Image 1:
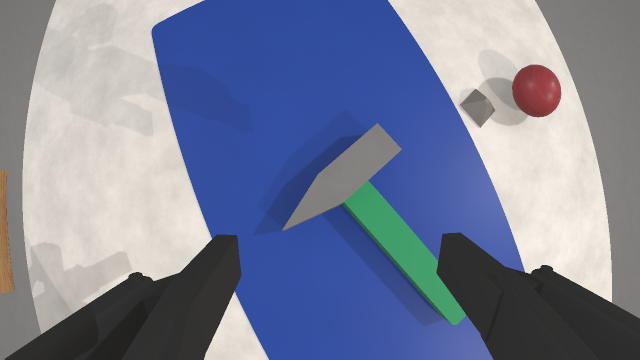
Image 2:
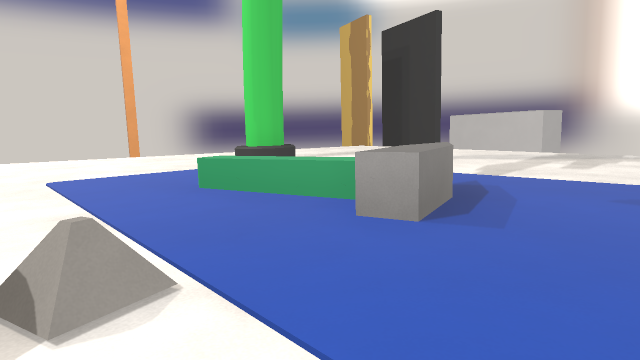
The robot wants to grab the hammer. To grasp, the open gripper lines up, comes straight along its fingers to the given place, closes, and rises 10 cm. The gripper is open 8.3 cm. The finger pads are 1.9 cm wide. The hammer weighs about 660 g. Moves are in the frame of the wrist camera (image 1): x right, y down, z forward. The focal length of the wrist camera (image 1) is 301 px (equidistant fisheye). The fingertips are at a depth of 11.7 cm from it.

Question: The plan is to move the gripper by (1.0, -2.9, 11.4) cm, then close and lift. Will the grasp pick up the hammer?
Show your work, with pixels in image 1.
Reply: Open fingertips: (290, 182) and (397, 182)
Their height above the table: 3.2 cm
Way in: clear.
The fingers overlap it by 0.1 cm from their tips.
They meet a corner or a slope.
That's too steep for friction to hold.
Answer: No

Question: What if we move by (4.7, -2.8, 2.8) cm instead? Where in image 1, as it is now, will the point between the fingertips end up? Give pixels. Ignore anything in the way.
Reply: (430, 185)

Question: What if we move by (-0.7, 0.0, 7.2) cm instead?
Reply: (323, 229)

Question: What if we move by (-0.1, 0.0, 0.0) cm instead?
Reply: (338, 258)

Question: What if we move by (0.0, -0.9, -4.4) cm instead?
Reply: (355, 269)

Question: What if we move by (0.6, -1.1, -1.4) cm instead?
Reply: (363, 237)

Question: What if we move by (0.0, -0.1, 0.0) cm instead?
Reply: (342, 256)

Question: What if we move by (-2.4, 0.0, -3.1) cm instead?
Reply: (268, 283)

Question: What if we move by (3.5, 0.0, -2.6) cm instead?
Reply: (450, 273)
